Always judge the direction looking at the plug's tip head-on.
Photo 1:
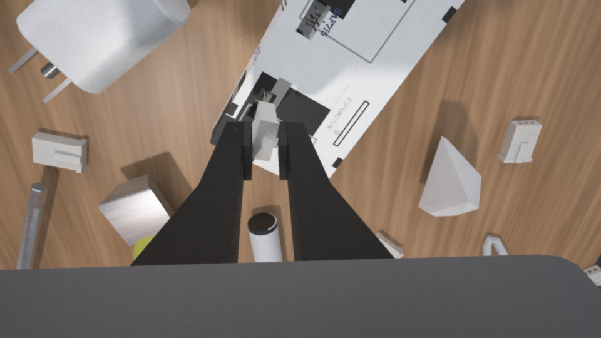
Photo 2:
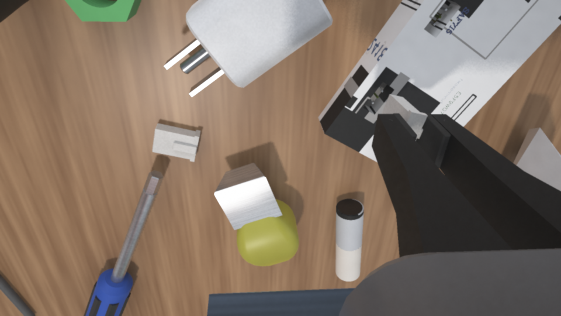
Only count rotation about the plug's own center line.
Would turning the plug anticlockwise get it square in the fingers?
No
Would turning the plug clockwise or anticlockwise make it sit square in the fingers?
Clockwise
